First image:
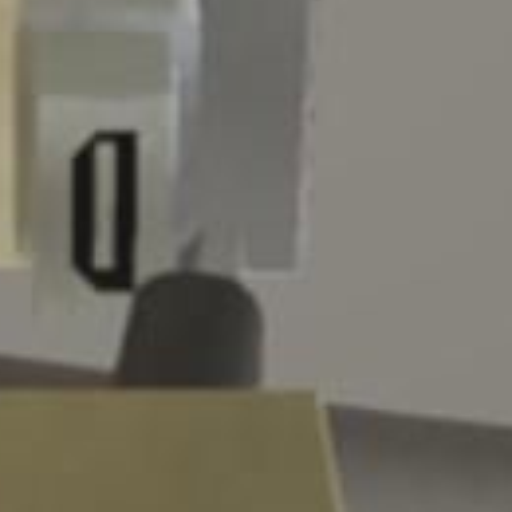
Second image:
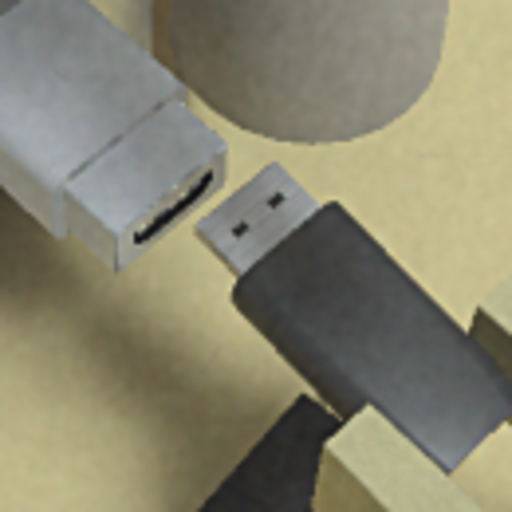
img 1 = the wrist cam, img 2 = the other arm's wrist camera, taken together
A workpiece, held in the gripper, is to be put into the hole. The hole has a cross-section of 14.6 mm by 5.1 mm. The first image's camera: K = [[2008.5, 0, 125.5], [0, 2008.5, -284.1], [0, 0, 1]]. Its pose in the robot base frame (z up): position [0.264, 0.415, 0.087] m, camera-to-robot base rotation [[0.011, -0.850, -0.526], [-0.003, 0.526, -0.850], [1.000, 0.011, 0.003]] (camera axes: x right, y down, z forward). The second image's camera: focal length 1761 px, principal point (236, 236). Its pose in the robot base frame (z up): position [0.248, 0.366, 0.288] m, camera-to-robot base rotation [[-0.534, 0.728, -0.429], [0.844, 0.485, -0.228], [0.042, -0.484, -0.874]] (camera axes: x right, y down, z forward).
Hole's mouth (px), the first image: (104, 212)
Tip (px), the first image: (209, 307)
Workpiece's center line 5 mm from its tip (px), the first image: (201, 348)
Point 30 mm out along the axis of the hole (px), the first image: (99, 478)
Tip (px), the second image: (232, 198)
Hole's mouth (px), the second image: (173, 209)
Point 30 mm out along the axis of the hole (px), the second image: (337, 359)
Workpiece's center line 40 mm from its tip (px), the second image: (453, 426)
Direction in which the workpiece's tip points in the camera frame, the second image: [-0.68, -0.71, 0.19]
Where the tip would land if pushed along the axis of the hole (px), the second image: (193, 163)
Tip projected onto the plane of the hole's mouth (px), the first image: (206, 251)

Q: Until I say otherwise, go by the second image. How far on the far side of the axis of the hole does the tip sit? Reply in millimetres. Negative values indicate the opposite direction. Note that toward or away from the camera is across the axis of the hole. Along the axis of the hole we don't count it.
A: -6.0

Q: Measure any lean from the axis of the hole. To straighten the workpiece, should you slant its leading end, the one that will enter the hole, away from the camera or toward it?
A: away

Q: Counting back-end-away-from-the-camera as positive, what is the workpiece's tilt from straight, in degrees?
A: 8 degrees

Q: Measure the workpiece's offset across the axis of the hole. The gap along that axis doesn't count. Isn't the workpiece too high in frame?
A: Yes

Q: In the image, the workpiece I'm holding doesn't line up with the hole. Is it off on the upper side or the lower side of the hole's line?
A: upper

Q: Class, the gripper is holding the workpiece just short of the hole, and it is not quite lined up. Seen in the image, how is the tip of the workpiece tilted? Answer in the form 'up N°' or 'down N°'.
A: up 4°

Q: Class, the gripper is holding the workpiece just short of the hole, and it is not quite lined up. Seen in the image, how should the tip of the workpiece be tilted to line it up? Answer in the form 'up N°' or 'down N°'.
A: down 4°

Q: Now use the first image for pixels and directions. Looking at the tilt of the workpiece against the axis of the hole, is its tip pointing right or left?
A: Right

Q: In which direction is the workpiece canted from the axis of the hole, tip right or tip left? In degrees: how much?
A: Right, 9°
